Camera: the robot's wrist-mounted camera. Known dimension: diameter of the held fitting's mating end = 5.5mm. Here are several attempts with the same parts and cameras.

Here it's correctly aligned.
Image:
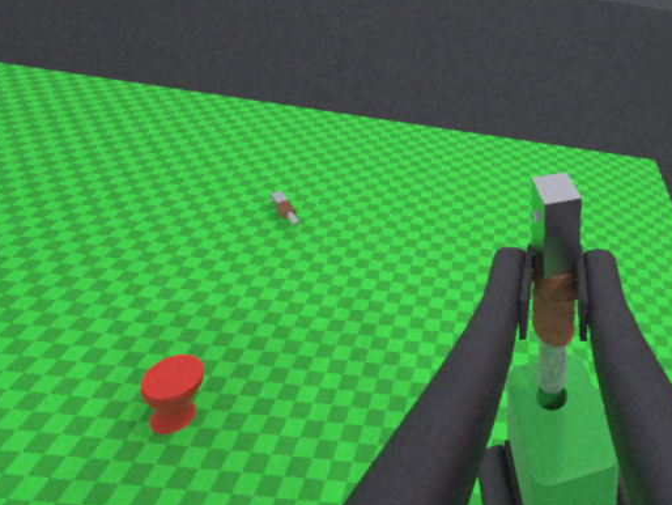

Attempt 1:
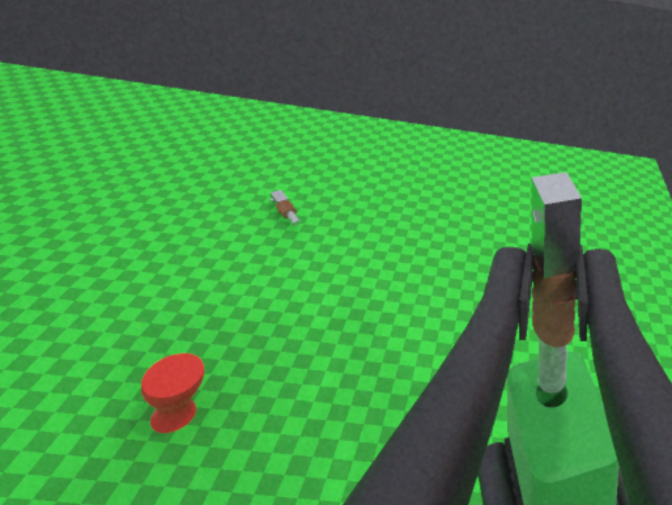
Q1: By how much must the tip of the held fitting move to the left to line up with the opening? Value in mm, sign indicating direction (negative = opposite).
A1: 0.0
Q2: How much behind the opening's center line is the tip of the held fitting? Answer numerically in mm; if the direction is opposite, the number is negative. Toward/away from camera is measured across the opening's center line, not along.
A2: 0.0
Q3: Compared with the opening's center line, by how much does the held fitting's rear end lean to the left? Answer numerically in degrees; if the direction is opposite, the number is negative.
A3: 0
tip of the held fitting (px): (551, 381)
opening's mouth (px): (551, 392)
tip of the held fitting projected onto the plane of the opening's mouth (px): (551, 392)

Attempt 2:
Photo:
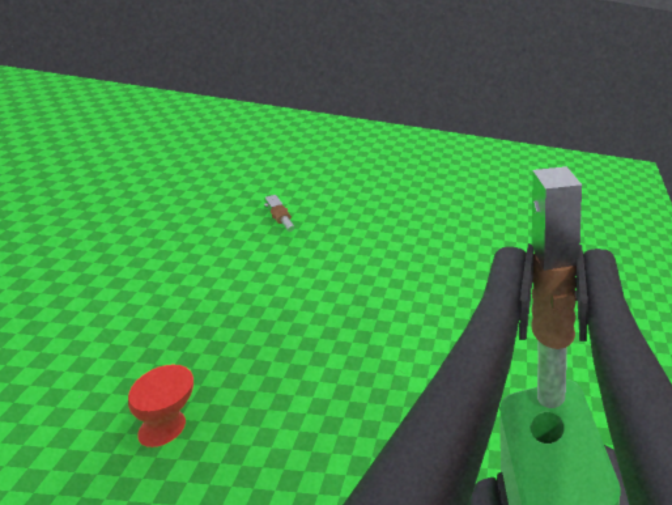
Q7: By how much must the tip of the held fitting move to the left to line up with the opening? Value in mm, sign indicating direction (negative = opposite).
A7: 0.7
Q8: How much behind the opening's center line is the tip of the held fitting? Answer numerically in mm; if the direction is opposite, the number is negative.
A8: 3.5
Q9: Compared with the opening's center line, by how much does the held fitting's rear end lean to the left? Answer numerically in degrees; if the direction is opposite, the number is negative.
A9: 0
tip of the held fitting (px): (551, 397)
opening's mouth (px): (547, 426)
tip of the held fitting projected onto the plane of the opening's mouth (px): (551, 409)

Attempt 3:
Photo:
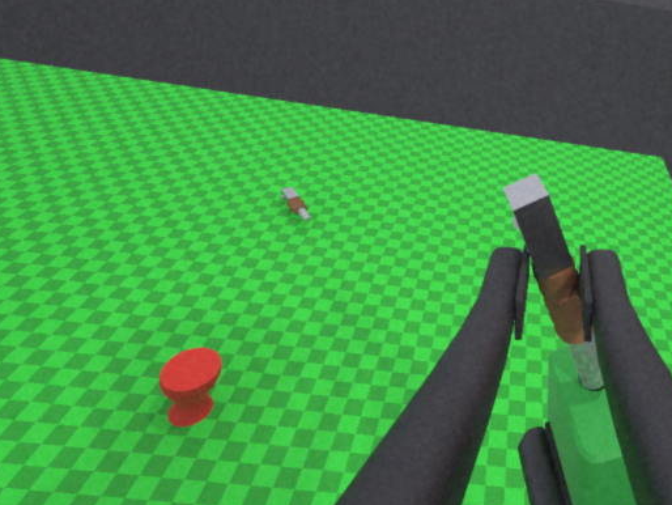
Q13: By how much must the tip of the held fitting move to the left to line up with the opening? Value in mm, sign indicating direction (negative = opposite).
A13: 0.2
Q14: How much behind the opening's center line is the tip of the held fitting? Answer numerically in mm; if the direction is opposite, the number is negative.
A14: -2.3
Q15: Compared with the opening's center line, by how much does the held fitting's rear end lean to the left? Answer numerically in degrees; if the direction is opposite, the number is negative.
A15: 18
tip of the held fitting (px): (595, 377)
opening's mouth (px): (593, 376)
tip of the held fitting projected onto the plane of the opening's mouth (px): (594, 386)

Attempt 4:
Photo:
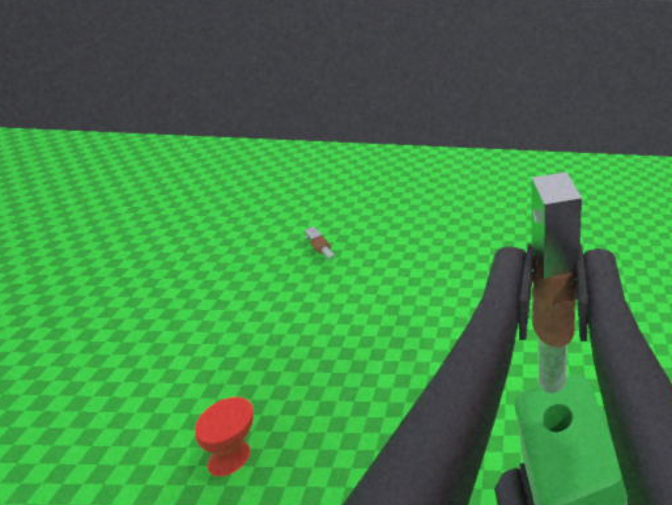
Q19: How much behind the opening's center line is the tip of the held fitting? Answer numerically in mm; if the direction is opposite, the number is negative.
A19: -1.5
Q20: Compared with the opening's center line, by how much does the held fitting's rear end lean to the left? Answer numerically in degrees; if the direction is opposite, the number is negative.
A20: -7
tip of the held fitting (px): (551, 381)
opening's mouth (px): (557, 417)
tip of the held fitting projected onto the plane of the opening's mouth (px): (557, 423)

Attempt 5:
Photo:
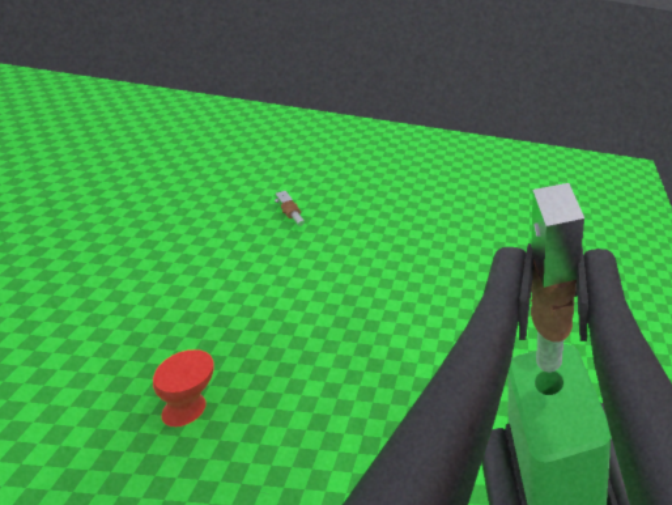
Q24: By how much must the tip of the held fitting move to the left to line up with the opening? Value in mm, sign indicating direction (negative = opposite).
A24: 0.0
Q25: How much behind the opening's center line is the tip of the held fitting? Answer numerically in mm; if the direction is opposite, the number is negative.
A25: -3.1
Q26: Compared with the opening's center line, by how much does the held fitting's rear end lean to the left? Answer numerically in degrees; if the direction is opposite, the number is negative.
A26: -1
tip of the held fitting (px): (549, 359)
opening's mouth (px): (549, 381)
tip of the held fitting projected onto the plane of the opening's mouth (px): (548, 394)
